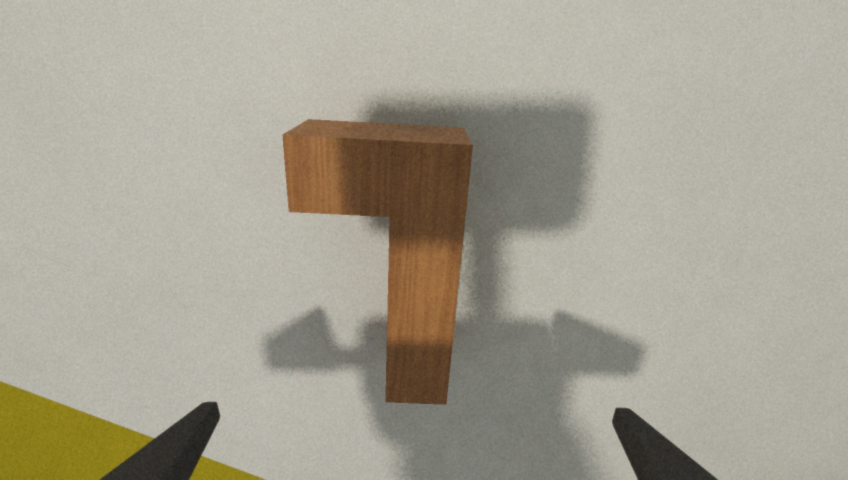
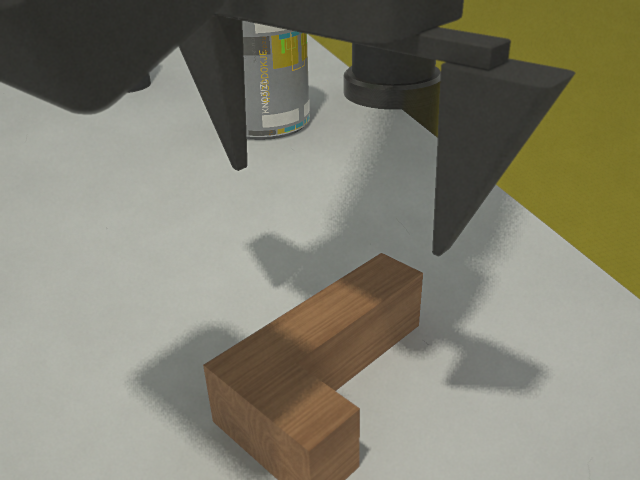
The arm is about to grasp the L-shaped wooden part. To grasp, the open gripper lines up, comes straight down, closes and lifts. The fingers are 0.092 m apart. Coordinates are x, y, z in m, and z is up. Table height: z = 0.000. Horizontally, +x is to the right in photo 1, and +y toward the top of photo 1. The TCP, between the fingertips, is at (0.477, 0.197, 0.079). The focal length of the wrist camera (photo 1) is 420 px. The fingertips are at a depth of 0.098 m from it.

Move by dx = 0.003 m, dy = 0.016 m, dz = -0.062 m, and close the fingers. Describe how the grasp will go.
It's held firmly, and lifts cleanly.

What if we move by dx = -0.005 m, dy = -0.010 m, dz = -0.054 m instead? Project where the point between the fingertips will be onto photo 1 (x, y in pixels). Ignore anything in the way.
(404, 313)

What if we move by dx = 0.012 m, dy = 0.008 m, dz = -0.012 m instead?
(466, 349)

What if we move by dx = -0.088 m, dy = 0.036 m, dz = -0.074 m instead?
(174, 176)

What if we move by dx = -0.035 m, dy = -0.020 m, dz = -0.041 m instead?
(316, 359)

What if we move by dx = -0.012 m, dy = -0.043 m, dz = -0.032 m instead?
(384, 430)

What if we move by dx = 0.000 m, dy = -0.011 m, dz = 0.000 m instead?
(417, 444)

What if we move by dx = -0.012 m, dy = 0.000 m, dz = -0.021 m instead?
(374, 354)

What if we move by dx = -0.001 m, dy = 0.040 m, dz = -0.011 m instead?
(413, 235)
